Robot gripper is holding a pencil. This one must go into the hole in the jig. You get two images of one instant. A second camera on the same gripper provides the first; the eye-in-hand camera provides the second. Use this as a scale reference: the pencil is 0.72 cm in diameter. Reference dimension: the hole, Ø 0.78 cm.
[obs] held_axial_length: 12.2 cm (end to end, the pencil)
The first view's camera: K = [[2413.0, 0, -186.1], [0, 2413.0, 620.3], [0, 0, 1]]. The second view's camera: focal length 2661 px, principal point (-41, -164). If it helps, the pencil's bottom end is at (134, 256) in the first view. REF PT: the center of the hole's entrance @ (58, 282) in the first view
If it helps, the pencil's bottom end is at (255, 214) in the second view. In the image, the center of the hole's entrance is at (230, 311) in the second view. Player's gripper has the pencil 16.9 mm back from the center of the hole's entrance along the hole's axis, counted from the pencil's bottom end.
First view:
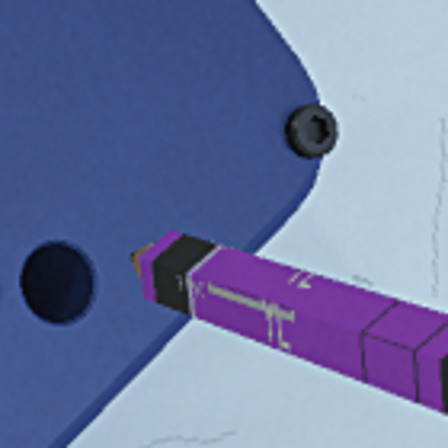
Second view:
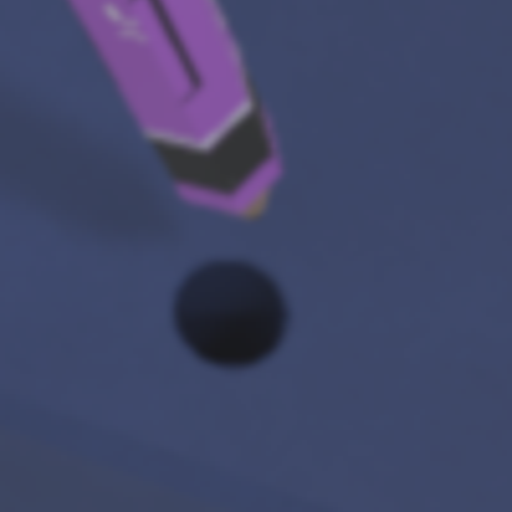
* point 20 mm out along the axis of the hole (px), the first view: (157, 256)
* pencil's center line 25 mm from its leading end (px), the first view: (243, 294)
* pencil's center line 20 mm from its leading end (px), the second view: (195, 99)
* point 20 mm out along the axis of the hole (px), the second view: (261, 208)
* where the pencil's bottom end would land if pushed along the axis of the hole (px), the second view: (229, 300)
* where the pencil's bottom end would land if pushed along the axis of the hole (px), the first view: (52, 279)

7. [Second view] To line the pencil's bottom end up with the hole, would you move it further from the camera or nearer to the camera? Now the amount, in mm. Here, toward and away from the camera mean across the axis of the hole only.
nearer, 0.8 mm

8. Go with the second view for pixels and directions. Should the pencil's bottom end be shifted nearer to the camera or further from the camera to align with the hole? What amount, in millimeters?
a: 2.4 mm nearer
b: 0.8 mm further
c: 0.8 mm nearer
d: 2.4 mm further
c

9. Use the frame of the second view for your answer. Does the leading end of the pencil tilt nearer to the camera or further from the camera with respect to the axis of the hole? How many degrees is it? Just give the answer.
further, 6°

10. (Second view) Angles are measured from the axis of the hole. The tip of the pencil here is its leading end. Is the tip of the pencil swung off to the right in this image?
Yes.

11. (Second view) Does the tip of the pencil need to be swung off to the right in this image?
No.
